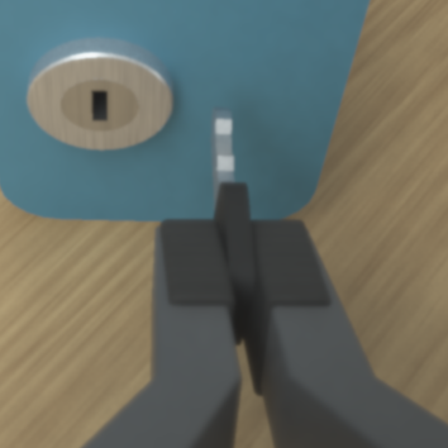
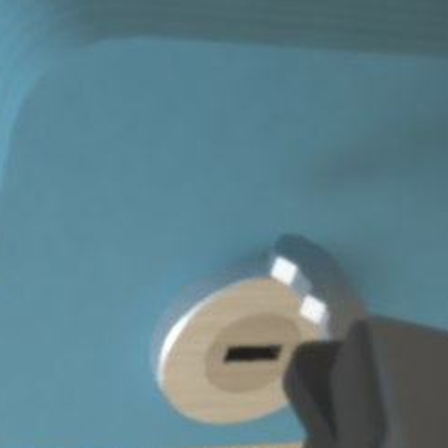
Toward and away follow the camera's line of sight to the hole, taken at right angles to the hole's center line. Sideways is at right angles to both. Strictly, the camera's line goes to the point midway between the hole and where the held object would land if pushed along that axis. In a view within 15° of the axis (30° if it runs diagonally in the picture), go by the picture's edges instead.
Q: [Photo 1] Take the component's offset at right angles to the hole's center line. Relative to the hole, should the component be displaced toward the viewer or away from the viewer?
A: Away from the viewer
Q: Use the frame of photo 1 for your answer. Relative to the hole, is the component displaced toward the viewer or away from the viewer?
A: Toward the viewer
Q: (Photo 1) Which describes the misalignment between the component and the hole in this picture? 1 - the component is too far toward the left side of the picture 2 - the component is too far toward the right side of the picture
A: 2
